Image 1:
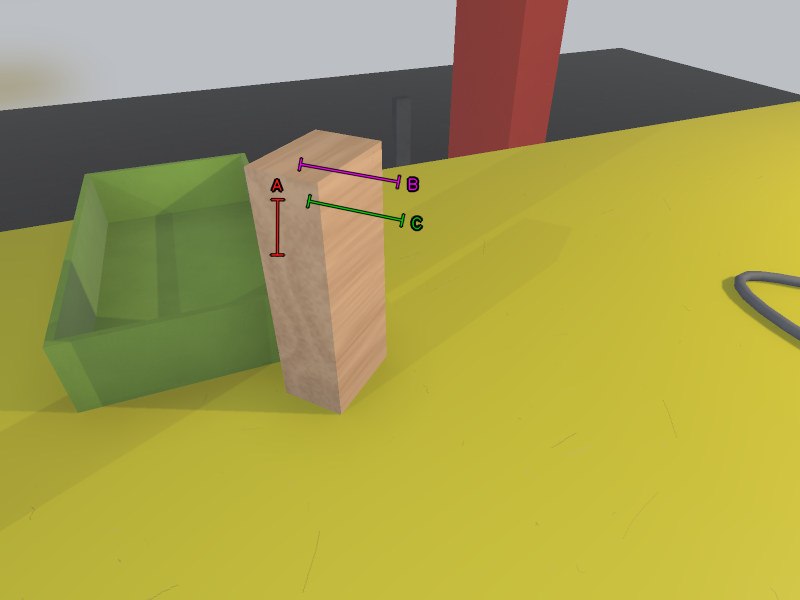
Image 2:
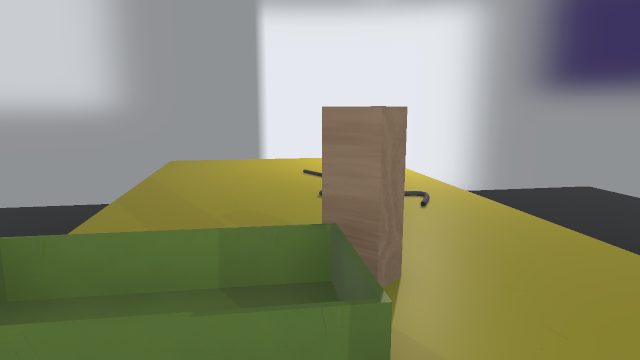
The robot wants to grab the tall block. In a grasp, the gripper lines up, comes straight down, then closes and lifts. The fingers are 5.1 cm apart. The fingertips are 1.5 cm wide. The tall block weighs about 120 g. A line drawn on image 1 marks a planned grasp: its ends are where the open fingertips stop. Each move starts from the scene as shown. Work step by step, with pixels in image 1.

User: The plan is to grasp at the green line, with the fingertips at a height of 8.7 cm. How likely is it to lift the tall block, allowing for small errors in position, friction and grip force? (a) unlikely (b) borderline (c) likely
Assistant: Open fingertips: (308, 201) and (402, 220)
Way in: clear.
The fingers overlap it by 3.7 cm from their tips.
Width at the pads: 3.3 cm
Once gripped, the pads press on it head-on.
Weight: about 120 g
Center of mass: (329, 279), 2.3 cm horizontally from the middle of where it's gripped
The pads can hold that.
Answer: c

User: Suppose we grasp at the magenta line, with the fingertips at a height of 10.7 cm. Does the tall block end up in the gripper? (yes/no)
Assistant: Open fingertips: (300, 164) and (398, 181)
Way in: clear.
The fingers overlap it by 1.7 cm from their tips.
Width at the pads: 3.3 cm
Once gripped, the pads press on it head-on.
Weight: about 120 g
Center of mass: (329, 279), 2.2 cm horizontally from the middle of where it's gripped
The pads can hold that.
Answer: yes
